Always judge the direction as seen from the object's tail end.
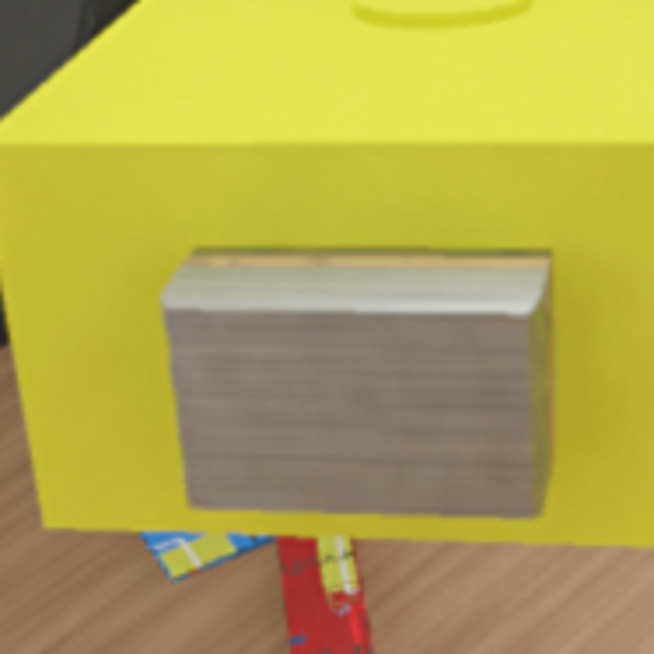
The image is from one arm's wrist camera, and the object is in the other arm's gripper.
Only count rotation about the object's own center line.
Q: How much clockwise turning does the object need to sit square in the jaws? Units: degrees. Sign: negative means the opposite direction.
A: 8
